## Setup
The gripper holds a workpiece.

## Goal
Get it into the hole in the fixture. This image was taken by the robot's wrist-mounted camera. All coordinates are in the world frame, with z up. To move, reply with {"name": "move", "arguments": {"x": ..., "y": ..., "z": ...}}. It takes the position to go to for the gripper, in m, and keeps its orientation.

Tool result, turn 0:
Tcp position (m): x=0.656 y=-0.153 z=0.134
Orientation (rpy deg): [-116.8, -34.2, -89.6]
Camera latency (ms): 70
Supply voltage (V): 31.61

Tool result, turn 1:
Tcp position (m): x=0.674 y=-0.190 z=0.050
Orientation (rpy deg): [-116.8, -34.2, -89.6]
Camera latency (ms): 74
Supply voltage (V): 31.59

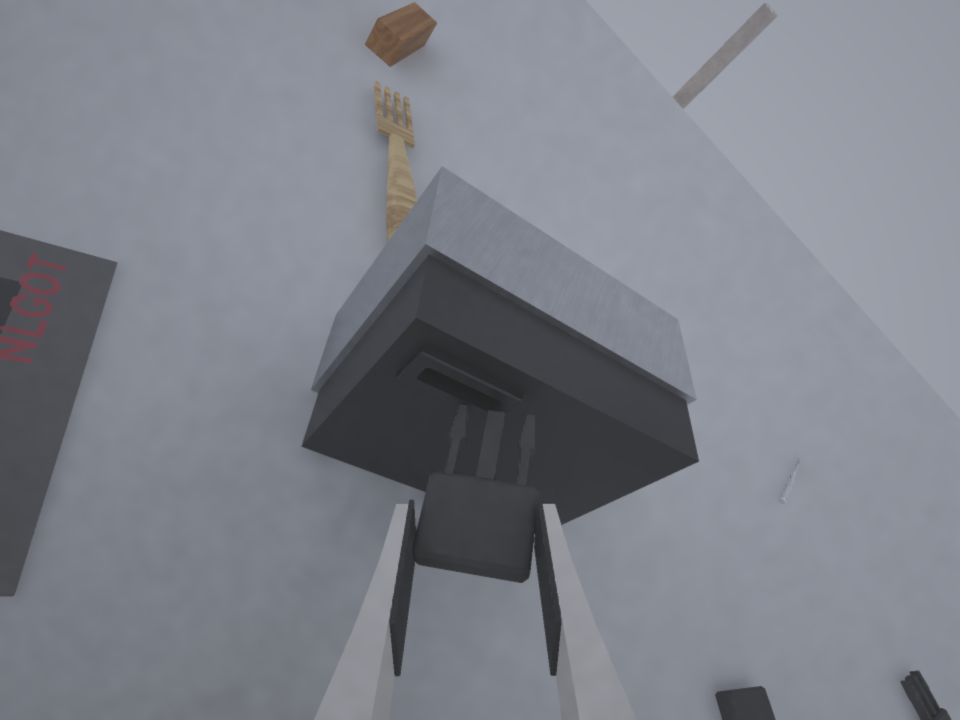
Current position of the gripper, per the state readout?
x=0.674 y=-0.190 z=0.050
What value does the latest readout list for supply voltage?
31.59 V
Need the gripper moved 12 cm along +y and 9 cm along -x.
{"name": "move", "arguments": {"x": 0.584, "y": -0.070, "z": 0.050}}
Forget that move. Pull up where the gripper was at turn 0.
x=0.656 y=-0.153 z=0.134
